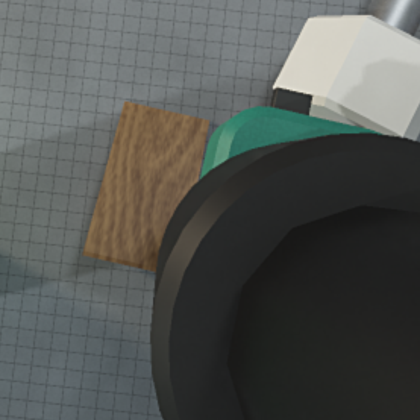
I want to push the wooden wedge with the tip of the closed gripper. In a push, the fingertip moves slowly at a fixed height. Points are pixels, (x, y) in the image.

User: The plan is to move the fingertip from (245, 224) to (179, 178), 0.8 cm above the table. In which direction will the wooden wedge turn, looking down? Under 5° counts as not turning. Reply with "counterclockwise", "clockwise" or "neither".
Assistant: counterclockwise
